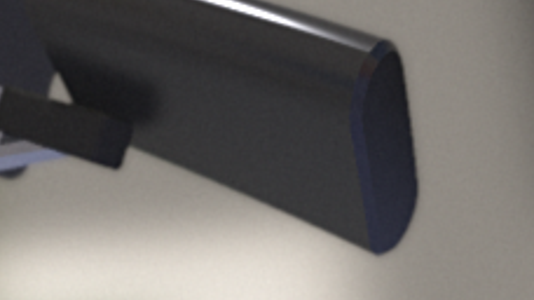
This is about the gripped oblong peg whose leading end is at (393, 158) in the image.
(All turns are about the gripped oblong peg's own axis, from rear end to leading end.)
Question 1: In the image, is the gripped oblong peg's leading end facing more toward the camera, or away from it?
toward
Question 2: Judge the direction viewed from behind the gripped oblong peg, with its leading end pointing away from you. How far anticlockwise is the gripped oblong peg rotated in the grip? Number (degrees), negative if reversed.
32
